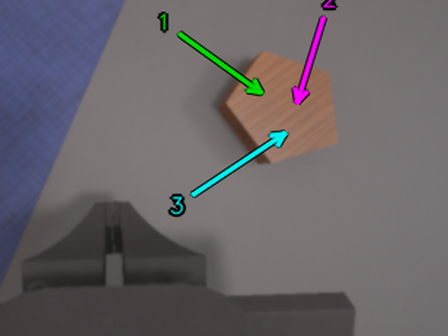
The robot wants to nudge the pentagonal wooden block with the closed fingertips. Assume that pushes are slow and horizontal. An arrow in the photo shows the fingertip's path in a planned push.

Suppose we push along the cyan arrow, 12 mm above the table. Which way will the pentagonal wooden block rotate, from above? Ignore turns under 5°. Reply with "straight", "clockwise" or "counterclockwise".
counterclockwise
